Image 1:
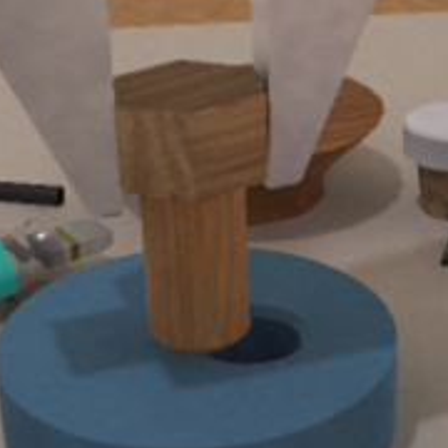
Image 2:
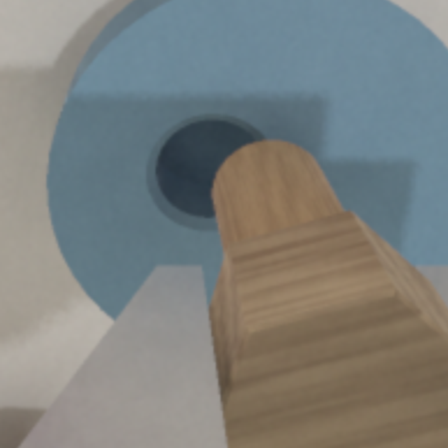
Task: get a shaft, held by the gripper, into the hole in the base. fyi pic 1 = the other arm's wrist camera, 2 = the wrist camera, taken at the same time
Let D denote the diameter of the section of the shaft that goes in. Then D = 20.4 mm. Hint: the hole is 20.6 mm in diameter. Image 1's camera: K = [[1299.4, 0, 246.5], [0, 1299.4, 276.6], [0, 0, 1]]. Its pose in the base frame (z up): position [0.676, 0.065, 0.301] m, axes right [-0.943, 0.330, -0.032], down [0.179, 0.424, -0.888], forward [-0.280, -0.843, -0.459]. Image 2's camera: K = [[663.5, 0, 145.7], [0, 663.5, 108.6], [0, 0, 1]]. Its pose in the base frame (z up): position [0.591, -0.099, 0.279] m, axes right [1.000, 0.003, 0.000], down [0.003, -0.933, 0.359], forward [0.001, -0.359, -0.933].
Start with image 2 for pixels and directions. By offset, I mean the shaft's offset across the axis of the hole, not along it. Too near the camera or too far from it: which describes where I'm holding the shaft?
Too far from it.
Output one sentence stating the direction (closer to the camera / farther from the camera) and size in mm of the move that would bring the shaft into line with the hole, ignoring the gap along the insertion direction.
Move it 4.6 mm closer to the camera.
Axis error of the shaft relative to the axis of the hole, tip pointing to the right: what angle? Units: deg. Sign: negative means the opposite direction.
0
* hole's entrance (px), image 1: [250, 333]
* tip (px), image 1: [200, 333]
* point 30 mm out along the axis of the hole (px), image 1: [245, 199]
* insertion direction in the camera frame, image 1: [0.03, 0.89, 0.46]
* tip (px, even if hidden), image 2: [266, 186]
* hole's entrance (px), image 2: [211, 174]
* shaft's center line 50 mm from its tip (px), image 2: [340, 388]
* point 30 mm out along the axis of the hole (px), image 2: [230, 268]
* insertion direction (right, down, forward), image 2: [0.00, -0.36, 0.93]
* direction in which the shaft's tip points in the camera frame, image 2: [0.00, -0.36, 0.93]
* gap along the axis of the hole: 1.4 mm
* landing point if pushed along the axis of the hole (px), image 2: [265, 182]
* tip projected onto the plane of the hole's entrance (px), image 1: [200, 339]
